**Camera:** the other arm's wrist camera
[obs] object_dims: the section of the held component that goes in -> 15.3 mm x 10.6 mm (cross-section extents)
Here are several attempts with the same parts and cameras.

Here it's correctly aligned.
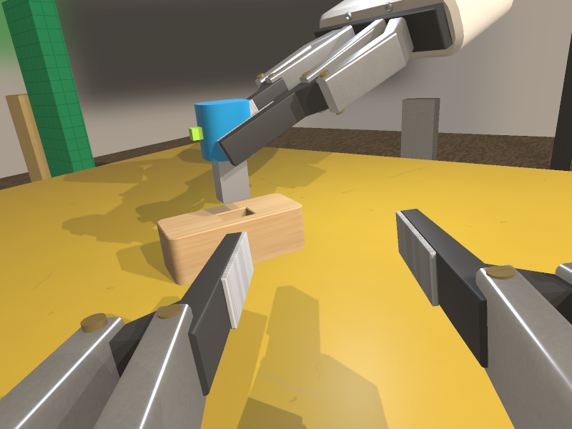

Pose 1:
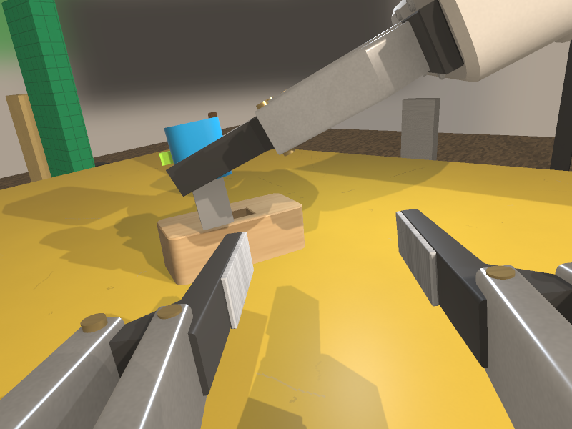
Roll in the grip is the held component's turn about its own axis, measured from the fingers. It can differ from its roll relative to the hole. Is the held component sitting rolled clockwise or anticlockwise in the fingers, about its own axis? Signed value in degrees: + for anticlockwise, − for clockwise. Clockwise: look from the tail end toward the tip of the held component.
+25
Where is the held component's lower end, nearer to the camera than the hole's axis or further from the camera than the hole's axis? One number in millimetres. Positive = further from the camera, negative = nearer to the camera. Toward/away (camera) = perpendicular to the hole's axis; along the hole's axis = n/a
-17.6
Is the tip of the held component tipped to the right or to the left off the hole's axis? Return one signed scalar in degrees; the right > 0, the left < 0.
+7
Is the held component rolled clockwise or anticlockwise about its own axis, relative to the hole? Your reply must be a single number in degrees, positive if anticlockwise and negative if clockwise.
-11
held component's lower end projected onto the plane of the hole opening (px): [218, 228]
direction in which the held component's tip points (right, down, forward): [0.20, 0.94, 0.27]
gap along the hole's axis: 2.2 mm

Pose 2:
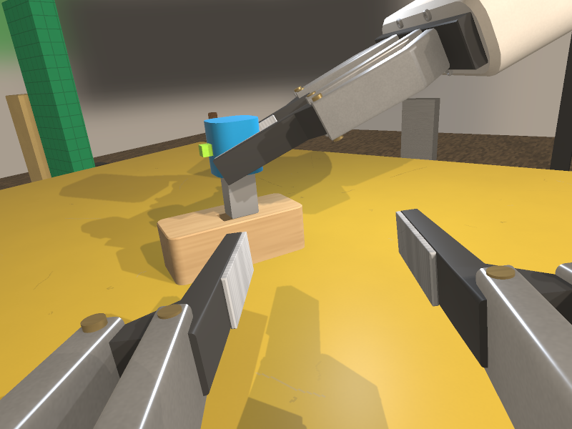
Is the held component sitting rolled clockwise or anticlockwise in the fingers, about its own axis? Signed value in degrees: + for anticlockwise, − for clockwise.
+24
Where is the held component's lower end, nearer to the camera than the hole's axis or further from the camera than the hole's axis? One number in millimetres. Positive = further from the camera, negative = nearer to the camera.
-0.8
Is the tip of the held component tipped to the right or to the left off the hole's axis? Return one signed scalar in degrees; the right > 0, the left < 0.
0
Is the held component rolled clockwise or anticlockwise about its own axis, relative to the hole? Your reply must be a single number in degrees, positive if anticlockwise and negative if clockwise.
0
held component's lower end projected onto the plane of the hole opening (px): [242, 213]
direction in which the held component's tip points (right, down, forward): [0.07, 0.93, 0.35]
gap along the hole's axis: 0.2 mm

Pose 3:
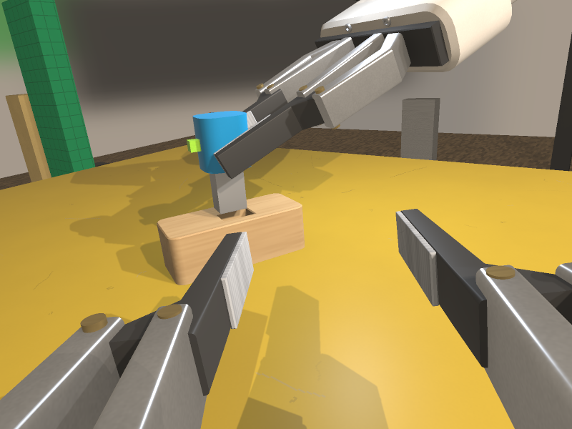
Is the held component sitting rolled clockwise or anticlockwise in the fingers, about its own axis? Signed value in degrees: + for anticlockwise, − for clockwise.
0
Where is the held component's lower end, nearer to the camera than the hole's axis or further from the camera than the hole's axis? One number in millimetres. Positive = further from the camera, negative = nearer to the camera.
+2.6
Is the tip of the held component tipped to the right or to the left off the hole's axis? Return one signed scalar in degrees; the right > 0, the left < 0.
-1
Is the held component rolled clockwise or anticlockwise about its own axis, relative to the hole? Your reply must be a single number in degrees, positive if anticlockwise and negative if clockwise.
-1
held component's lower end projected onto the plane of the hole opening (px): [231, 212]
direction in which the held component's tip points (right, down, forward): [0.06, 0.93, 0.36]
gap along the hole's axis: 2.5 mm

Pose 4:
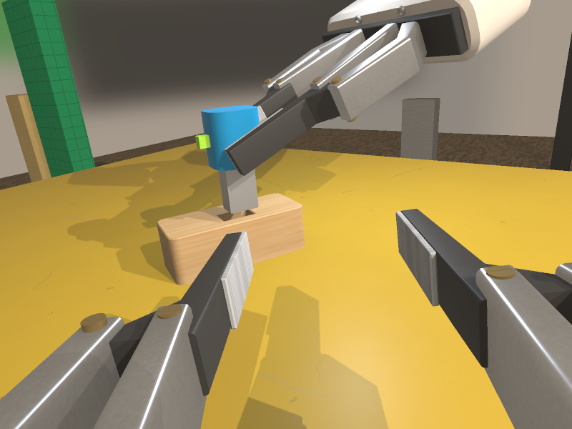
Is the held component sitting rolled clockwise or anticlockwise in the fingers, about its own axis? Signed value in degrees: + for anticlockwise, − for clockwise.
0
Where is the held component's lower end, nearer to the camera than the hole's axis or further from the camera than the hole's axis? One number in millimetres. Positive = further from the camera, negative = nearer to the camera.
-8.1
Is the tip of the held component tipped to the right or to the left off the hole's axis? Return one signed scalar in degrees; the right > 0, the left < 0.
0
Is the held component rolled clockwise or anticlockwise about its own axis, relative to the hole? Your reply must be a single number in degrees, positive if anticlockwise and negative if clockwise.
0
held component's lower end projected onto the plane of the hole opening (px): [242, 218]
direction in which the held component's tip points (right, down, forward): [0.07, 0.93, 0.35]
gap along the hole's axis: 5.7 mm

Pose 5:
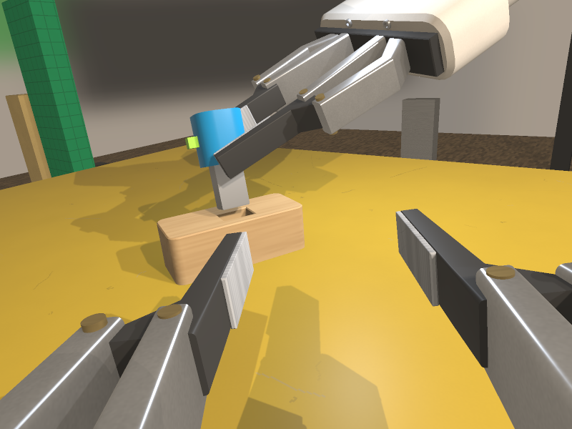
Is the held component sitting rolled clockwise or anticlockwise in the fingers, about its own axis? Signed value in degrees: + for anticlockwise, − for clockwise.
0
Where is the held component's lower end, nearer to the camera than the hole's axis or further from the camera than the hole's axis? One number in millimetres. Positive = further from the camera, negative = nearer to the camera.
+1.6
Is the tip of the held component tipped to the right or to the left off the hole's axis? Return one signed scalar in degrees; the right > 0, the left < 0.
+4
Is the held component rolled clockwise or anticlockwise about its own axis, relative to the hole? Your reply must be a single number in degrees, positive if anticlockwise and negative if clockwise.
-1
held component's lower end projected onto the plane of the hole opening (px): [234, 212]
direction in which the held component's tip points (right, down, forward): [0.17, 0.97, 0.15]
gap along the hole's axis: 3.6 mm
